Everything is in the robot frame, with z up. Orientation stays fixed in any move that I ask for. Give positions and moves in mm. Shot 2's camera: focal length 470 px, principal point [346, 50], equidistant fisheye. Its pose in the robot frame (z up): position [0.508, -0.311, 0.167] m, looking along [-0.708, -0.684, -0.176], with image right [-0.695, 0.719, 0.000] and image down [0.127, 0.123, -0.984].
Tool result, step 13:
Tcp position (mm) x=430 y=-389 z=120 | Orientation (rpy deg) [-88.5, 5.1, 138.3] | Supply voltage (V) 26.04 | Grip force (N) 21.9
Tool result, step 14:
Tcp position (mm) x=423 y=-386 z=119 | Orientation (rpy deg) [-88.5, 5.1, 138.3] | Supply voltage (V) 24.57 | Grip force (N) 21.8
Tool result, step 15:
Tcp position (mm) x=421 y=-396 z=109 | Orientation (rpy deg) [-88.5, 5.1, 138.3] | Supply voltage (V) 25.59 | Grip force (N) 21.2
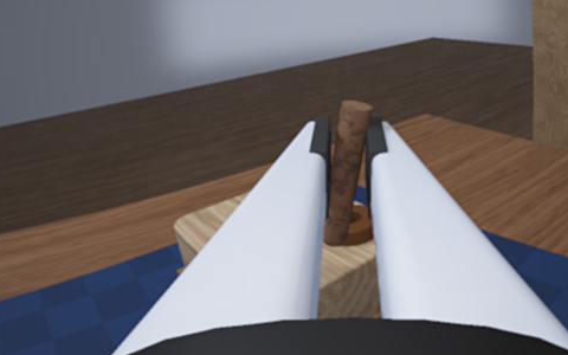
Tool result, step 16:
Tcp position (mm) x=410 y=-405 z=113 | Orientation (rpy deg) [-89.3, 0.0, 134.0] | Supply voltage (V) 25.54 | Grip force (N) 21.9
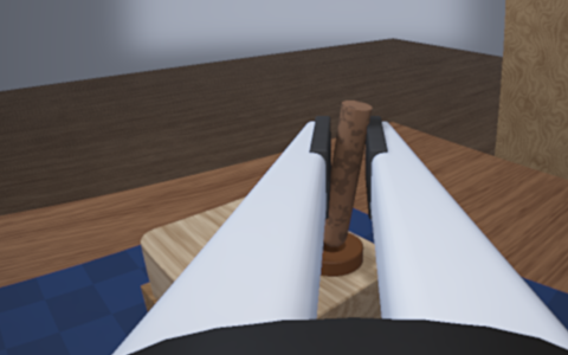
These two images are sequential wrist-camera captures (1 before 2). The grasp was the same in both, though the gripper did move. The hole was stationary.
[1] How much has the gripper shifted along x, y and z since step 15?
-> x=-11 y=-9 z=4
